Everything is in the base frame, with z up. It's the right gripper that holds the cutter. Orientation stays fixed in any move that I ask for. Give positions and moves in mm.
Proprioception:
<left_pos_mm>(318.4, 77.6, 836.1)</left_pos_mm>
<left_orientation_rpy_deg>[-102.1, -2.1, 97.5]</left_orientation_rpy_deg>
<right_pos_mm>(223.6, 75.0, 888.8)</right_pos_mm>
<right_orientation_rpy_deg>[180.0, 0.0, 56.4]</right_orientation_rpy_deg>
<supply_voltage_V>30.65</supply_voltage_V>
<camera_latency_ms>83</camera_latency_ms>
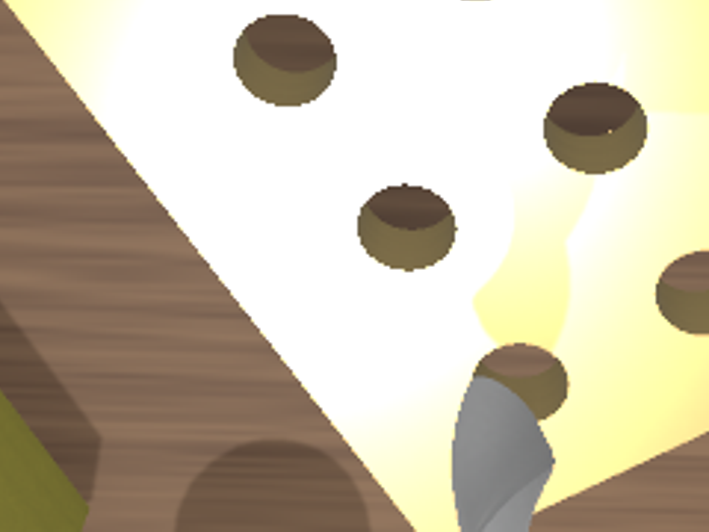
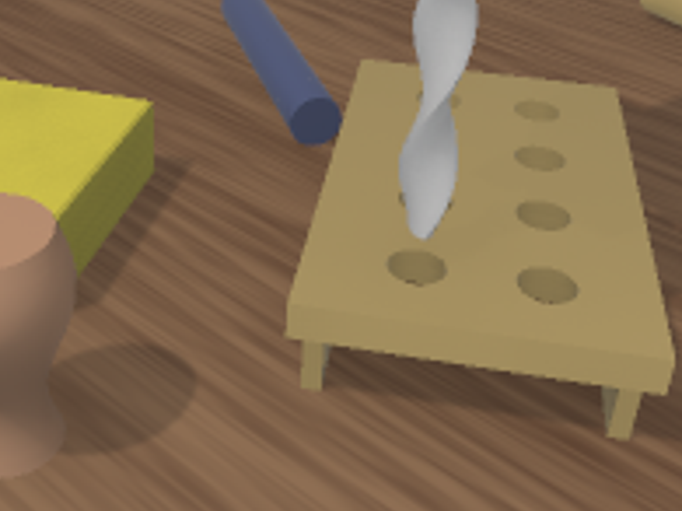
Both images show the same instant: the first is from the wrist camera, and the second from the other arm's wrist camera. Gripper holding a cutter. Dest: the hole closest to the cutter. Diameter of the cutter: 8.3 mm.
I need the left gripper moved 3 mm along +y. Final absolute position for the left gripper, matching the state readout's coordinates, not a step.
(318.4, 80.6, 836.1)
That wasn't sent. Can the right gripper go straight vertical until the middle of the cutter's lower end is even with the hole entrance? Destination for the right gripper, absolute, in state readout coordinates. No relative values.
(223.6, 75.0, 883.2)
